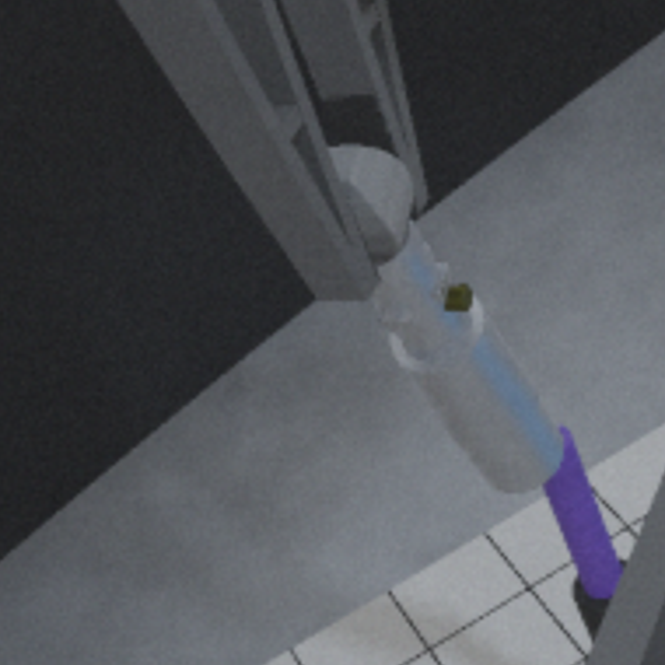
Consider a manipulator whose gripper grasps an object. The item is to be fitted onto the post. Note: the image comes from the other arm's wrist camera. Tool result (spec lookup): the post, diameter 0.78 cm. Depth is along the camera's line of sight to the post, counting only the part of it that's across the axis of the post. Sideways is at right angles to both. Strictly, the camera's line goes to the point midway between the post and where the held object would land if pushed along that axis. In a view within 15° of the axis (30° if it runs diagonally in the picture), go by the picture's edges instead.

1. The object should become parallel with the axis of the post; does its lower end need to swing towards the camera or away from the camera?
Towards
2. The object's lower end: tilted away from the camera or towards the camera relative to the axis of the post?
Away
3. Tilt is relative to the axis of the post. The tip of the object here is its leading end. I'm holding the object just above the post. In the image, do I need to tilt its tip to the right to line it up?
No
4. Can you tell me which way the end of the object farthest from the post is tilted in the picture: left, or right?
Left
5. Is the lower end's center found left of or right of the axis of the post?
Left
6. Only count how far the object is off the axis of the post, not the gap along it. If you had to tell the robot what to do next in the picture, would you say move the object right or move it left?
I'd say move it right.
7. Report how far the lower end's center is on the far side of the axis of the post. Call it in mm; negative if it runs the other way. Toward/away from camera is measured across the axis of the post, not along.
-3.0
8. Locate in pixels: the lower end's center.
[521, 453]
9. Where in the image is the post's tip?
[549, 441]
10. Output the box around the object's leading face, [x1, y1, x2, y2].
[478, 413, 564, 494]
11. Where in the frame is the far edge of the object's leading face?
[506, 418]
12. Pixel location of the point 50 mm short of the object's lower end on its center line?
[412, 292]
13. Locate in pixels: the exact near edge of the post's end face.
[555, 455]
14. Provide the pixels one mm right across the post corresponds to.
5.9
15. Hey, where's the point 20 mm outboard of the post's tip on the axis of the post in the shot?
[515, 352]
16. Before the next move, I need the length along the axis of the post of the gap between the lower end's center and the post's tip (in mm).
2.4 mm
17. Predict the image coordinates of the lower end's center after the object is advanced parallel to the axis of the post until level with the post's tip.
[525, 463]
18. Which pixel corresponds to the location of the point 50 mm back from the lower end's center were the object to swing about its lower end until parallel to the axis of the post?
[426, 212]
